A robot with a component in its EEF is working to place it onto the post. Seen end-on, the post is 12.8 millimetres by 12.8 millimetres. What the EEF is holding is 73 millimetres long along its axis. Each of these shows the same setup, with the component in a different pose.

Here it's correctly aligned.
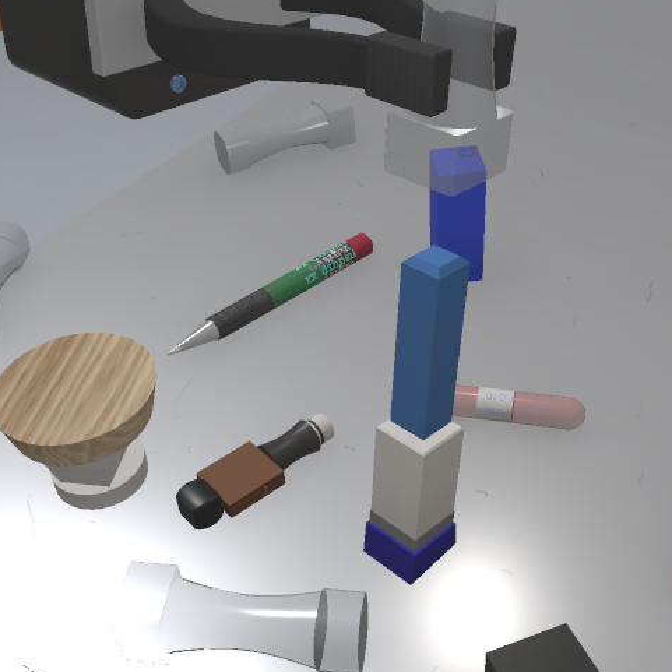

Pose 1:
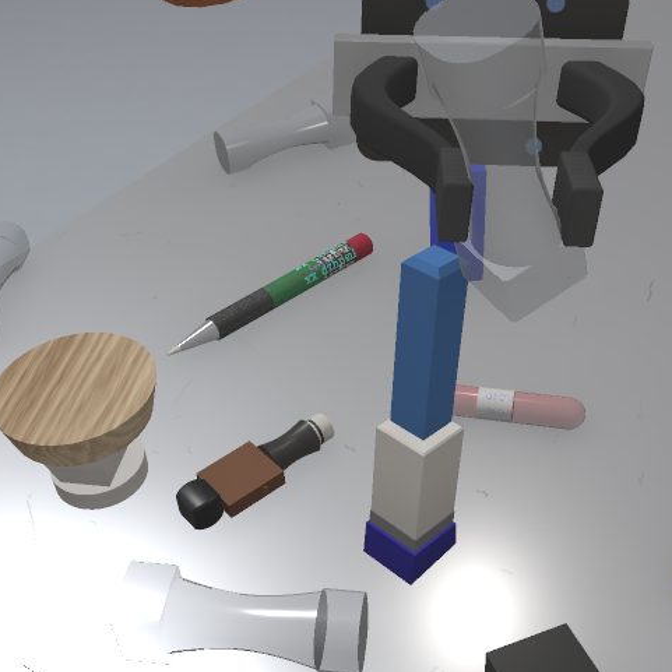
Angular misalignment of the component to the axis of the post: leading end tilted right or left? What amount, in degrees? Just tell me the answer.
14° right
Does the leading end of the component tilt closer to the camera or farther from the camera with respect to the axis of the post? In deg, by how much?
20° farther
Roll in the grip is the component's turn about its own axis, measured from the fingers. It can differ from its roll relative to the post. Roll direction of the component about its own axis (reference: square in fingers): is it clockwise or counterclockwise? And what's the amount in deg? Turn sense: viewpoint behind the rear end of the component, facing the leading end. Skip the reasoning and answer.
33° counterclockwise
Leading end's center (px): [523, 274]

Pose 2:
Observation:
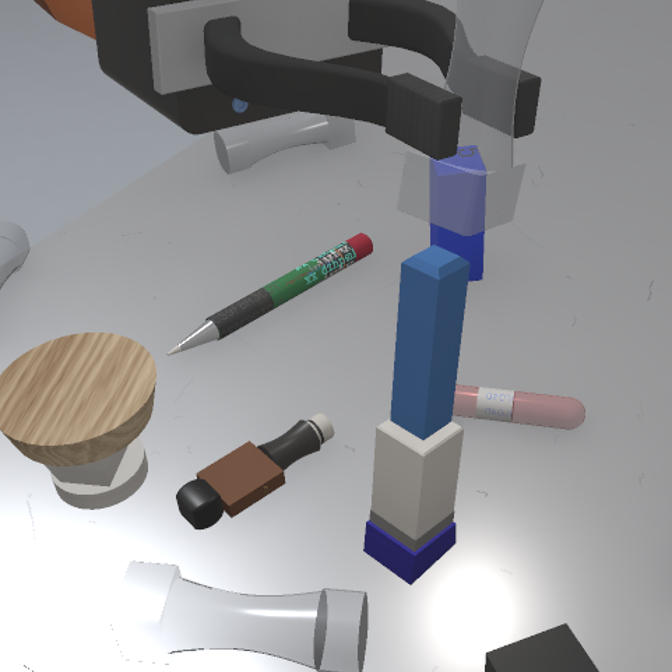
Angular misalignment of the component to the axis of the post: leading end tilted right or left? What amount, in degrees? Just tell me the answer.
5° left
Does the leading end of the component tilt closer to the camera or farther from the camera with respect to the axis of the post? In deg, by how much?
8° closer
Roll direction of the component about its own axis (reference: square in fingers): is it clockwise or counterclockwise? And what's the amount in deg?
15° counterclockwise
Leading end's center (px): [454, 214]
